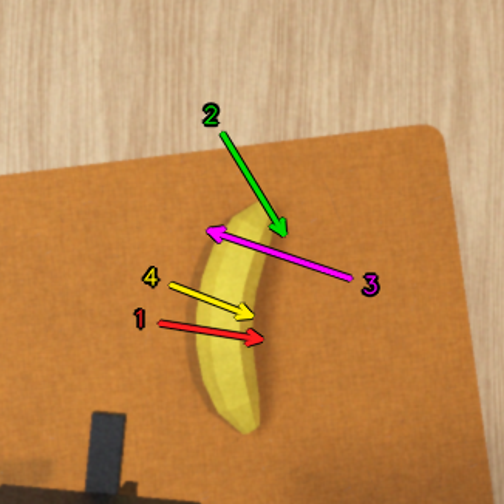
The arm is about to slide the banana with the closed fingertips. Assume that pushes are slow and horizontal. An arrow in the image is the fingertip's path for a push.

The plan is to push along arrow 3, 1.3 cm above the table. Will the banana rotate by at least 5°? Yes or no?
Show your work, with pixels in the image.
The push goes from [350, 278] to [209, 230].
In the image, it goes mostly left.
The center of mass is at [232, 314].
The push's line passes above the center of mass.
Pushing left, above the center of mass, turns it counterclockwise.
Answer: Yes
